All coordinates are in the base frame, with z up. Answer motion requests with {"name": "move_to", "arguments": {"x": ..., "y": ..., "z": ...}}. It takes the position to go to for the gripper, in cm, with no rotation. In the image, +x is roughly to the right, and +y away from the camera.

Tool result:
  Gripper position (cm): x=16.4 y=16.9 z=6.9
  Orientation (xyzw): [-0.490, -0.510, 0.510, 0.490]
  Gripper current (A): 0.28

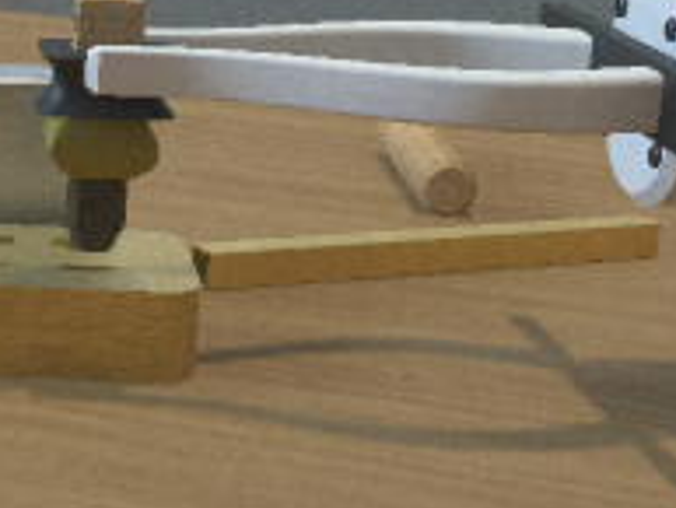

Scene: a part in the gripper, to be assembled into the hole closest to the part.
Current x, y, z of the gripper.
x=16.4 y=16.9 z=6.9
